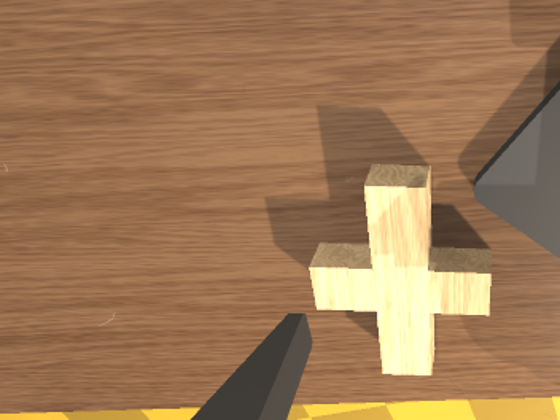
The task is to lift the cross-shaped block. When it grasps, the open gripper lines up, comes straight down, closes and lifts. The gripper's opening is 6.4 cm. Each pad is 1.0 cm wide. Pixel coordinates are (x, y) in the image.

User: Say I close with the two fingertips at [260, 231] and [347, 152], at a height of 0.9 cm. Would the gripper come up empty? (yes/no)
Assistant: yes
